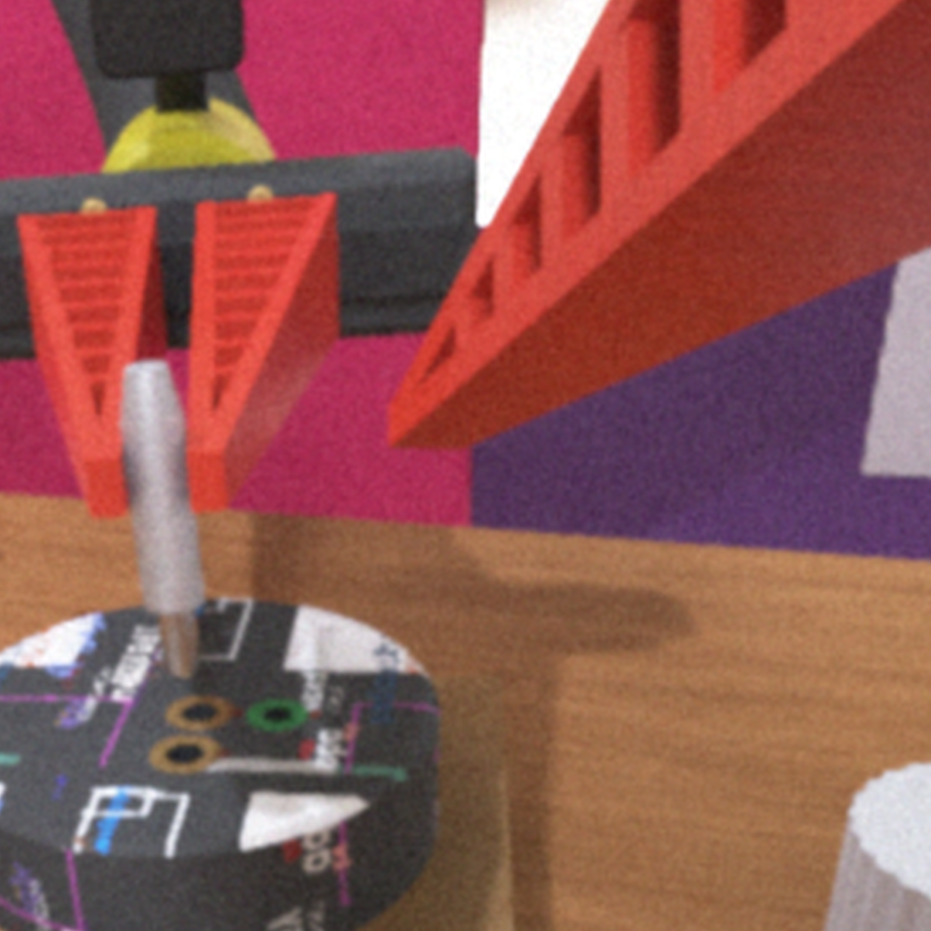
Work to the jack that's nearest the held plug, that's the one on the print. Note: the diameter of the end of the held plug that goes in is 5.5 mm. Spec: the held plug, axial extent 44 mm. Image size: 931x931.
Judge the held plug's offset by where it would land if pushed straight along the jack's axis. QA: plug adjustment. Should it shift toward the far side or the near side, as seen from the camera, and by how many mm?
Near side, 1.6 mm

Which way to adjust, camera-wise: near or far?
Near.

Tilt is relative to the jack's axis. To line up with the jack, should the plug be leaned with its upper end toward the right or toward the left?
Its upper end should be leaned toward the right.
